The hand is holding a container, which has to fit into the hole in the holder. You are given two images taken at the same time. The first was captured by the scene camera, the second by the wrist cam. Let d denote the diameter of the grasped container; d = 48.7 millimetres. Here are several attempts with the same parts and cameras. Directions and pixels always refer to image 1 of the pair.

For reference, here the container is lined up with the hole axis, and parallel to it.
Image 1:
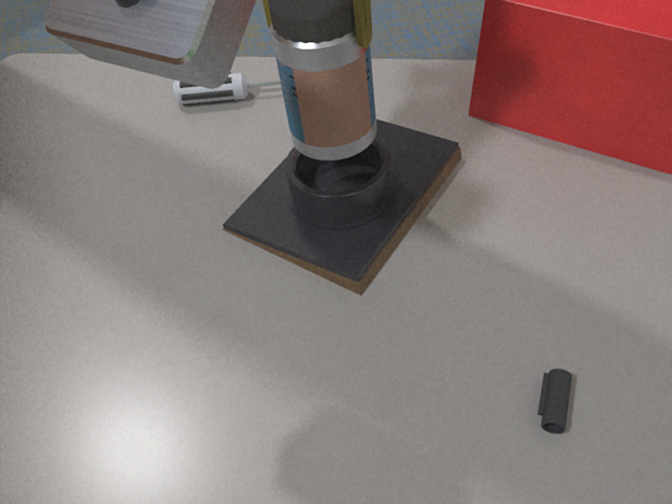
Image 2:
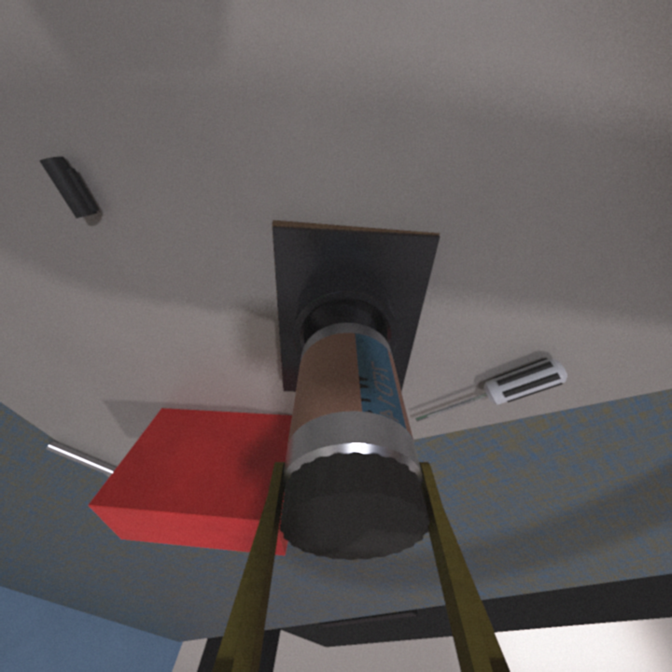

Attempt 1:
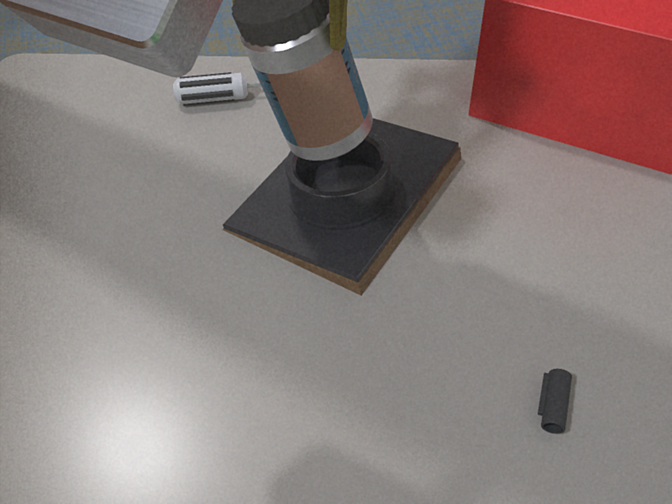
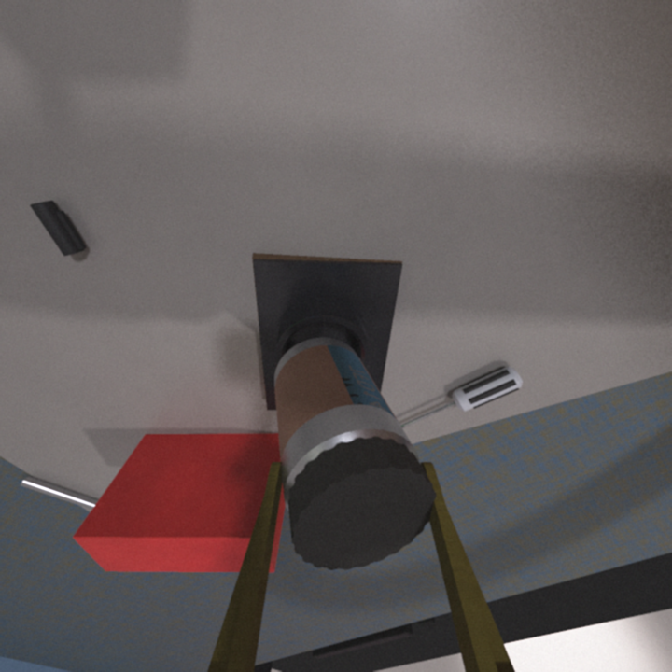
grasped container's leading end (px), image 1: (330, 131)
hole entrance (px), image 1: (337, 160)
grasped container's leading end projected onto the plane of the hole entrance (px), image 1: (336, 170)

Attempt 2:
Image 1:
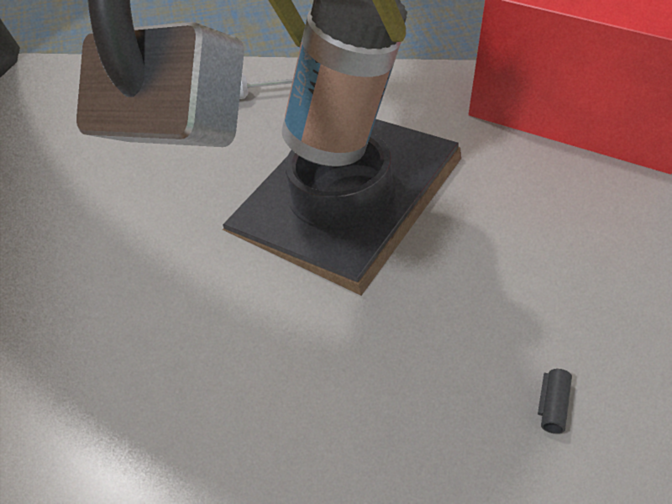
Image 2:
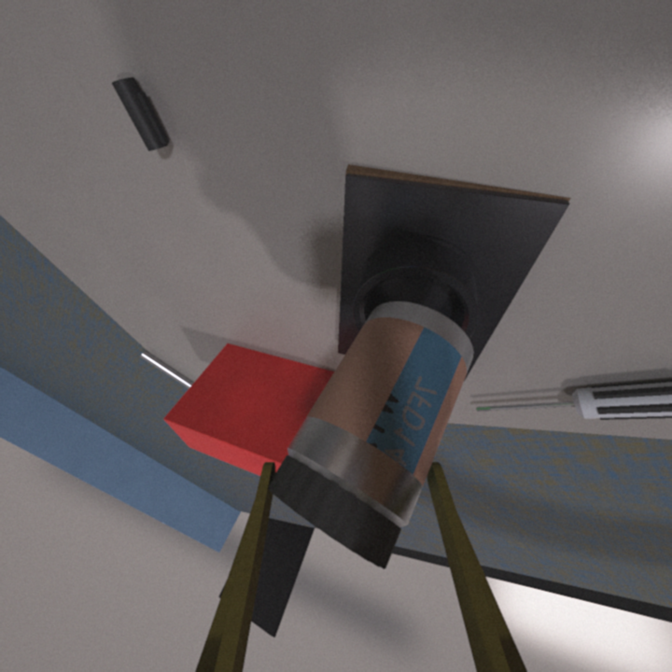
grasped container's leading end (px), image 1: (323, 141)
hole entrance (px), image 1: (337, 160)
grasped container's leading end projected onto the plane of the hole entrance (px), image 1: (326, 164)

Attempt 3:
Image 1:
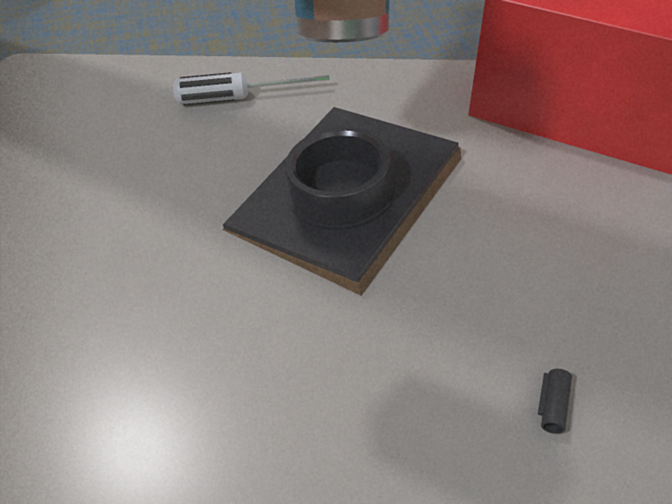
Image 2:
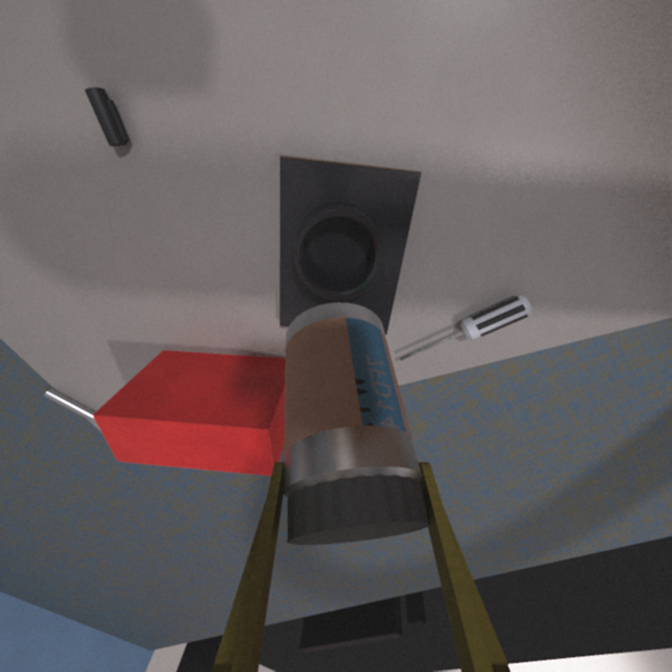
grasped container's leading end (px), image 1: (342, 33)
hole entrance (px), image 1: (337, 160)
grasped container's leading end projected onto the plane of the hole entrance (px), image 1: (354, 142)

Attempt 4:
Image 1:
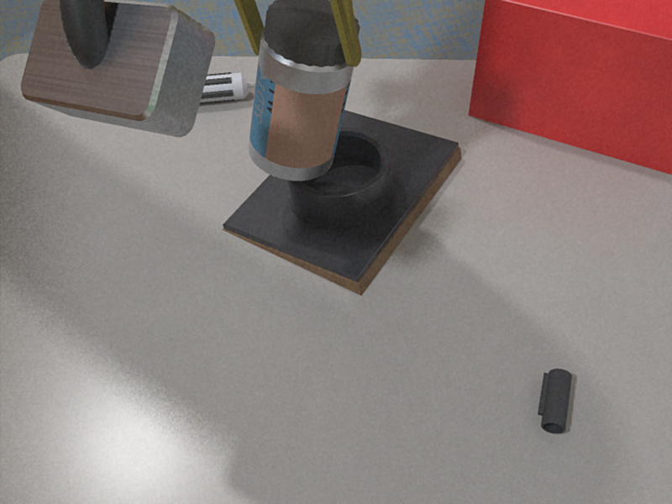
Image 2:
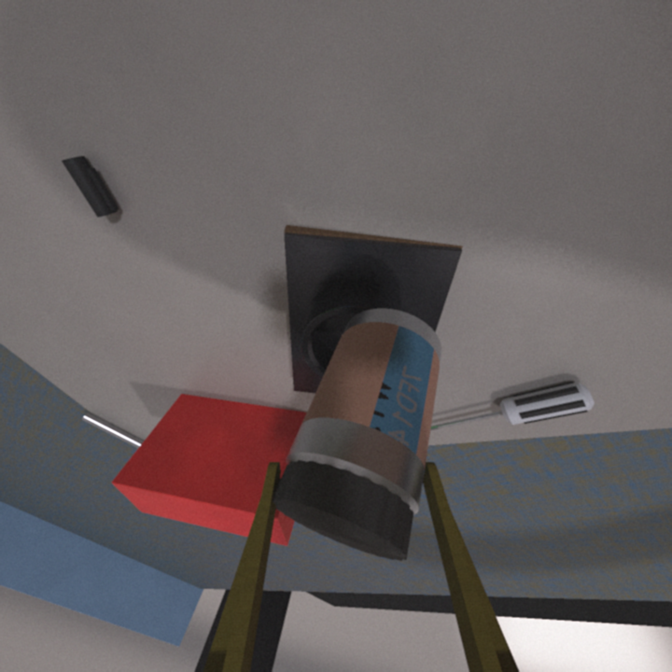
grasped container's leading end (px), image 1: (290, 155)
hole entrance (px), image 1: (337, 160)
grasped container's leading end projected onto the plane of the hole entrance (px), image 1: (293, 171)
